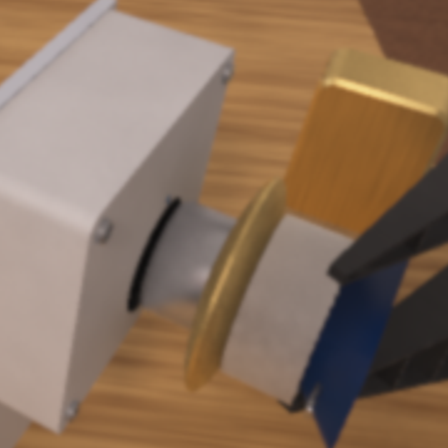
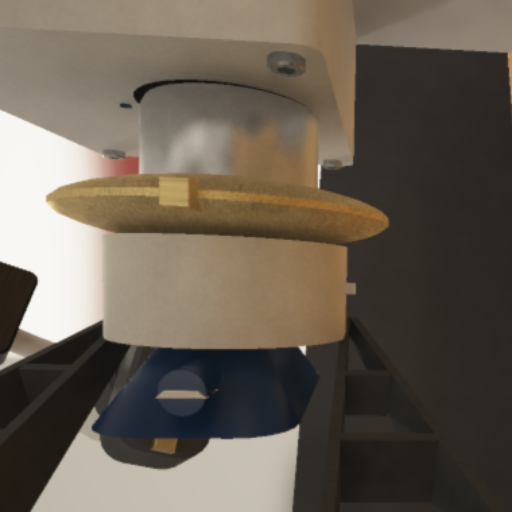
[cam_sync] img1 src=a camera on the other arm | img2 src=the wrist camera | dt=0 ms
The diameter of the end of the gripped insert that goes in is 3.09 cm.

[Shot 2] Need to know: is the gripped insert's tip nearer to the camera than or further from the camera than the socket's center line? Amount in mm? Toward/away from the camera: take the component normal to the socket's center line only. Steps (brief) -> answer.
Shot 2: leading end at [233, 111], socket at [227, 110]
Shot 1: leading end at [165, 253], socket at [154, 255]
Let g be the gap along the axis, d the offset away from shot 2's camera, and s the offset to the right in shot 2
s ≈ 1.0 mm
In shot 2 it looks 0.1 mm out along the axis: 0.97 g + 0.26 d = 0.1
In shot 1 it looks -1.4 mm across the axis (down is positive): 0.47 d + 0.88 s = -1.4
Solving: g = 1.4 mm, d = -4.9 mm
Final answer: nearer, 4.9 mm
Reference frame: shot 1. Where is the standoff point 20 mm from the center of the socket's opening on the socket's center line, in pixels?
[230, 288]
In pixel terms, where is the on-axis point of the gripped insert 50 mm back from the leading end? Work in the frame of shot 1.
[364, 340]
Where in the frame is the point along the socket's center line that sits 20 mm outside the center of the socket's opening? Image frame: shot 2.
[227, 216]
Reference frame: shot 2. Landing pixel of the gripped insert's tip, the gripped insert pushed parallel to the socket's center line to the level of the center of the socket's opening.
[233, 103]
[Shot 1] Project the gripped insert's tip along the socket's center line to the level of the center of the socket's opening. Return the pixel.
[160, 251]
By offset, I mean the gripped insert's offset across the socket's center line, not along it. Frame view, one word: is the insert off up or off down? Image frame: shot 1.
up
